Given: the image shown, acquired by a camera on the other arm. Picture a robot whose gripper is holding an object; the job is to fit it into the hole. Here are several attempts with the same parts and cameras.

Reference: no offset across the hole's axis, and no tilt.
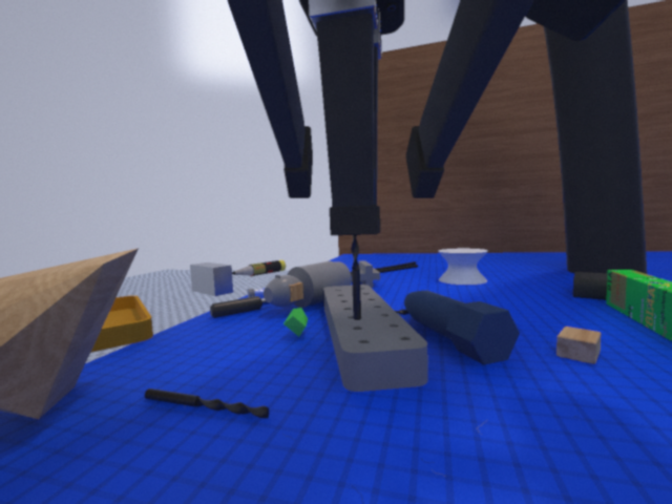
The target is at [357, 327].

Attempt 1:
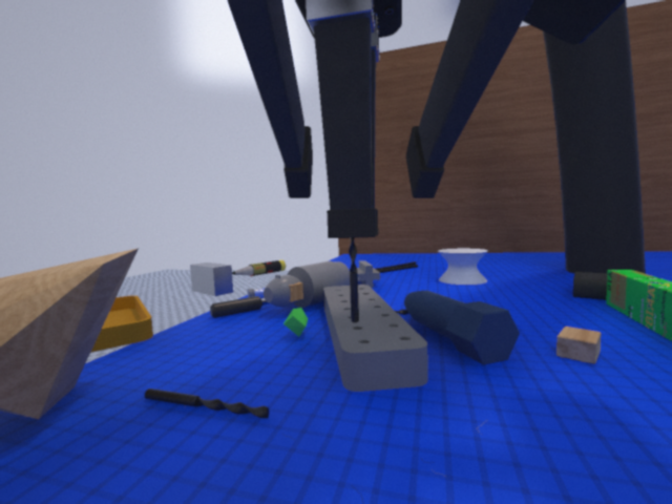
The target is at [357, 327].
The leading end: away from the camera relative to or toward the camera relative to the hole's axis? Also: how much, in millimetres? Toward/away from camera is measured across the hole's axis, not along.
0.3 mm away
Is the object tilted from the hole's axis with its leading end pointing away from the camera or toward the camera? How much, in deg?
0 degrees

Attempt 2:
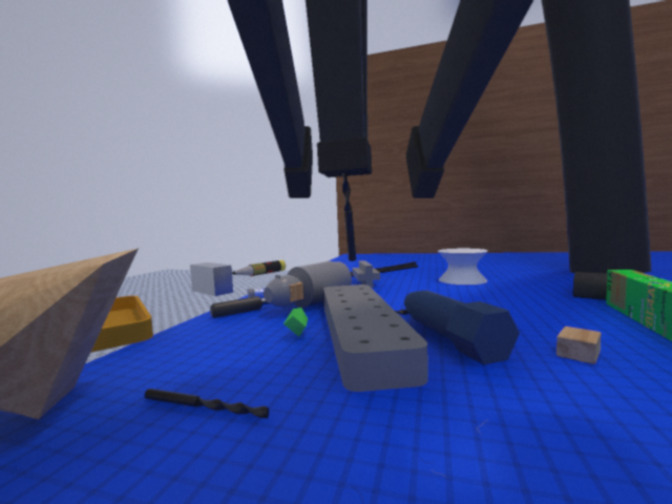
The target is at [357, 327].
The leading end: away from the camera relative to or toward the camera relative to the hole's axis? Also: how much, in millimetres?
4.8 mm away
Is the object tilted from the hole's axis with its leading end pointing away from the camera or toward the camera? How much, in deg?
11 degrees away

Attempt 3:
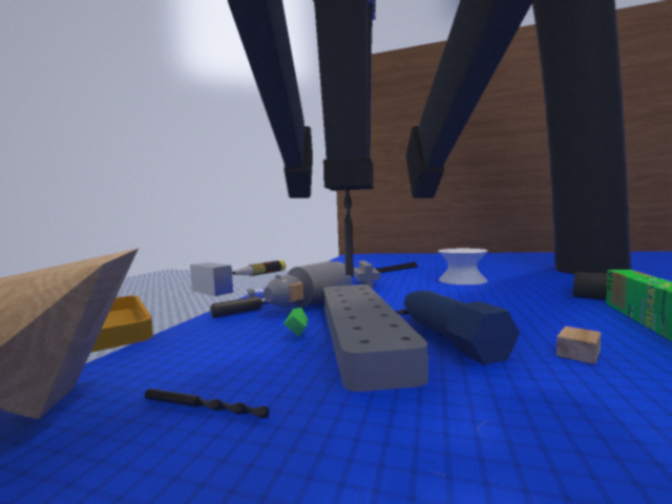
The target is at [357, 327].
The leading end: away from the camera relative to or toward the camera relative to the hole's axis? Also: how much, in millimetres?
4.7 mm toward
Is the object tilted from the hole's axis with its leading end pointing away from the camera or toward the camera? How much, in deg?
11 degrees toward

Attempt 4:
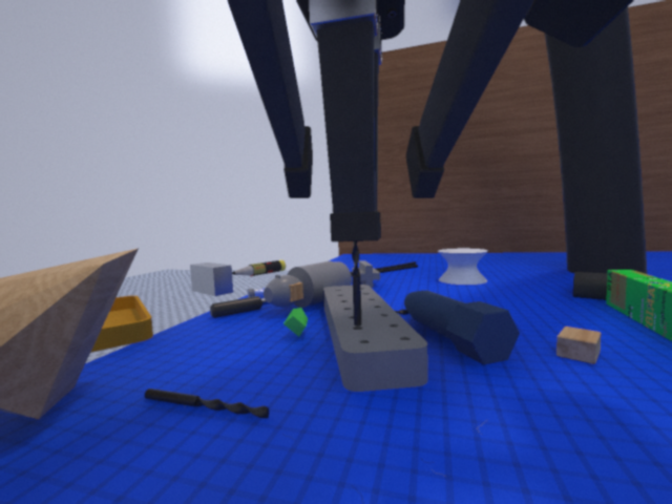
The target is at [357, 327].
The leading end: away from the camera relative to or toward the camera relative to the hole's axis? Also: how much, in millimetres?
0.2 mm toward
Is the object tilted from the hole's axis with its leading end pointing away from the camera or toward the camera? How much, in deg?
0 degrees

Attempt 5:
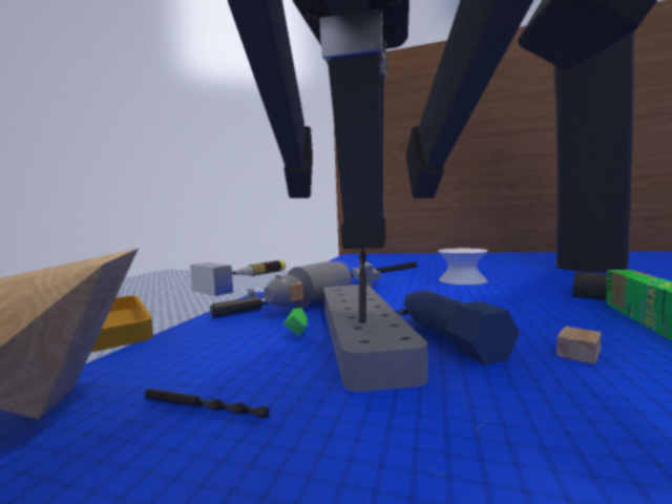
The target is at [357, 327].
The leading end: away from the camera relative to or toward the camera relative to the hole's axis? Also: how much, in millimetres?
1.2 mm away
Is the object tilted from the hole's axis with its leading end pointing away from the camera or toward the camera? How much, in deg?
29 degrees toward

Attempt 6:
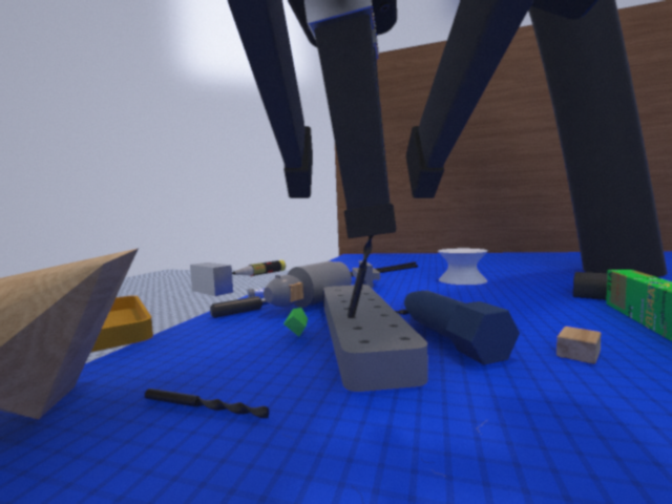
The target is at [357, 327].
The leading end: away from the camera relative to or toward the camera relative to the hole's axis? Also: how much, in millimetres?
0.6 mm away
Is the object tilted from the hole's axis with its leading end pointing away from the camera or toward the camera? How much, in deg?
2 degrees away

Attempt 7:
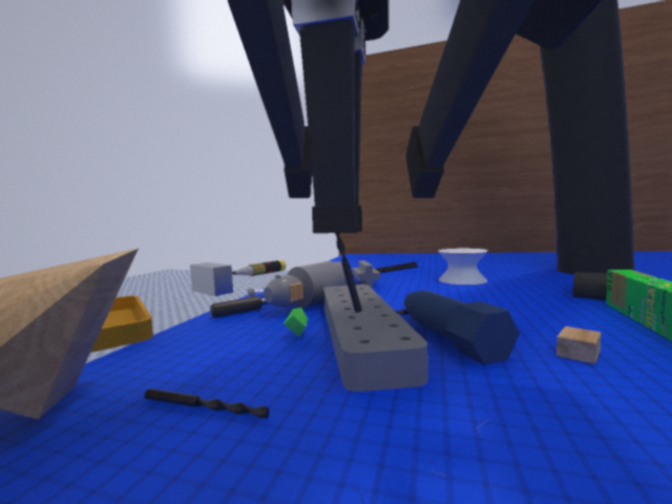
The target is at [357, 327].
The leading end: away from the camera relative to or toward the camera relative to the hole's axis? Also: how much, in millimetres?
7.9 mm away
